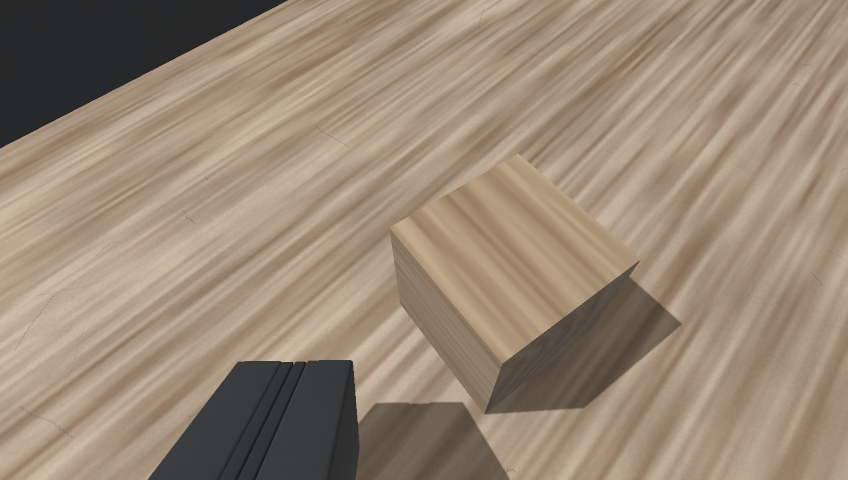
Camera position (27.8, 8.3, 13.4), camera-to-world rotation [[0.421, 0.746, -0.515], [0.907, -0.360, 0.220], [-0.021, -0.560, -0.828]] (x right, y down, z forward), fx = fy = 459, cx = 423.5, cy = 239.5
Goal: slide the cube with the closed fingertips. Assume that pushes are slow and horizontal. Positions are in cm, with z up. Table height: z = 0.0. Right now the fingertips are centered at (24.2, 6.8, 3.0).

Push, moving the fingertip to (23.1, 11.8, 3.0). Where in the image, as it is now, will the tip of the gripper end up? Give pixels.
(478, 283)

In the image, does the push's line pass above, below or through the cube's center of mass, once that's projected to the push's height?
Through it

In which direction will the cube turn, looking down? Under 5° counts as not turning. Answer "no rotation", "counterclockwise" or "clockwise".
no rotation

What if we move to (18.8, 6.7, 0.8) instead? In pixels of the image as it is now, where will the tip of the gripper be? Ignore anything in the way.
(265, 269)

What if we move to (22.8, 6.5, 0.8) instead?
(297, 386)
